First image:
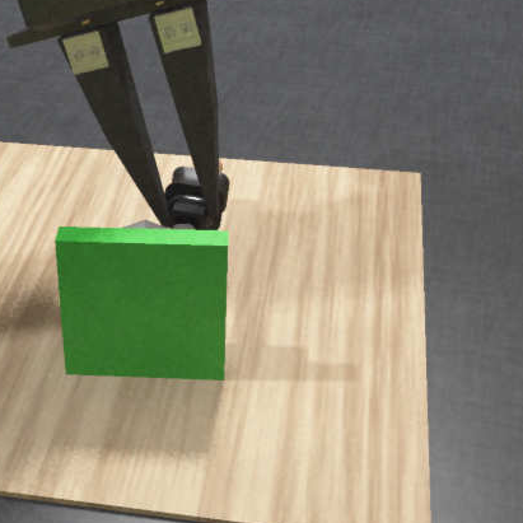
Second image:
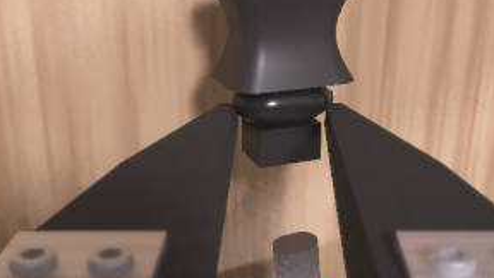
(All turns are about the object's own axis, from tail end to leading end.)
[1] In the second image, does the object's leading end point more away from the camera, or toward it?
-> Away
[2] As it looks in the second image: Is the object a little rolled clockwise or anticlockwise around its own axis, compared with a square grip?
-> Anticlockwise
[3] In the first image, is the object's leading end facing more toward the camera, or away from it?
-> Toward
